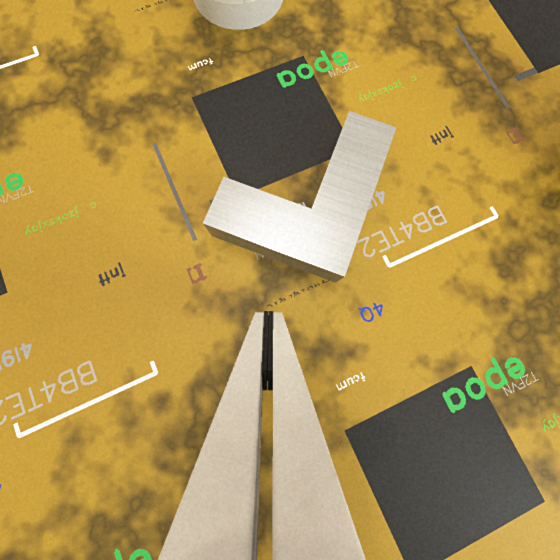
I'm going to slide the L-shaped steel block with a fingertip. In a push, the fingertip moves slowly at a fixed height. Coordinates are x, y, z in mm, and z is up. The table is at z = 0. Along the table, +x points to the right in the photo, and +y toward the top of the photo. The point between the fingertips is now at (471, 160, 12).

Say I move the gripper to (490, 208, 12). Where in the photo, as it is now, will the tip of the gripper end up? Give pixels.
(303, 233)

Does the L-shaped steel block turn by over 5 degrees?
No.

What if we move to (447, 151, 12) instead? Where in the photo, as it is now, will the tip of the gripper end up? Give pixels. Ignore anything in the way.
(220, 339)

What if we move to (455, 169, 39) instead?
(230, 297)
